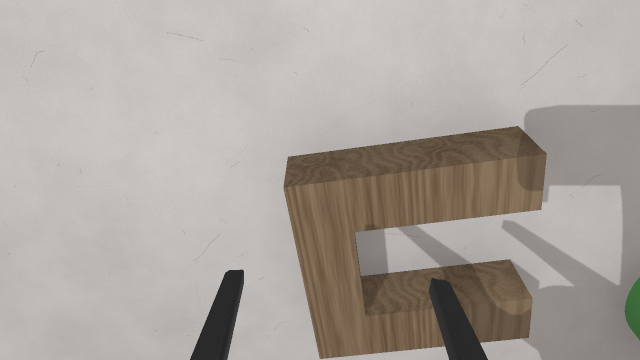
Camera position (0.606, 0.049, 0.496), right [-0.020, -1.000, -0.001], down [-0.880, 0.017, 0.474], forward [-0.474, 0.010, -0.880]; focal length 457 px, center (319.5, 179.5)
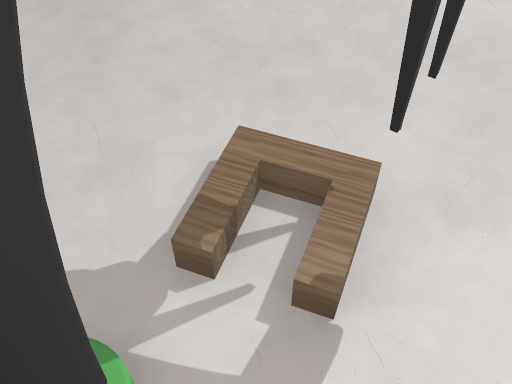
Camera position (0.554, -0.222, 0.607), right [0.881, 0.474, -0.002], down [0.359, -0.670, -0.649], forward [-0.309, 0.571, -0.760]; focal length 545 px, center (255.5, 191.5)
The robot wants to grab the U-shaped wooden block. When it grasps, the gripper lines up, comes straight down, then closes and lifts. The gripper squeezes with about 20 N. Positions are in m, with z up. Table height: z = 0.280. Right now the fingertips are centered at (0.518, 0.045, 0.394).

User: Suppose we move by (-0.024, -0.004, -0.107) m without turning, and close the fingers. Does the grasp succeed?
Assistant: No

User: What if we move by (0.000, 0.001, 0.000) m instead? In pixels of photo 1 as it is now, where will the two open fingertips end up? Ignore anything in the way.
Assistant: (240, 276) and (426, 284)

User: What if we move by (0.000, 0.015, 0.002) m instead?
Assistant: (189, 281) and (378, 290)

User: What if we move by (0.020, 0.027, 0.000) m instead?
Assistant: (138, 220) and (338, 229)

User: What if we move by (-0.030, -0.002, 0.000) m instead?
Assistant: (260, 348) and (428, 355)

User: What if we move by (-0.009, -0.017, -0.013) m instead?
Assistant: (304, 270) and (470, 277)

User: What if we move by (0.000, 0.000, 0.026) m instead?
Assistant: (227, 348) and (452, 357)

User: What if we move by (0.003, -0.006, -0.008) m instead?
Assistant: (265, 250) and (443, 259)
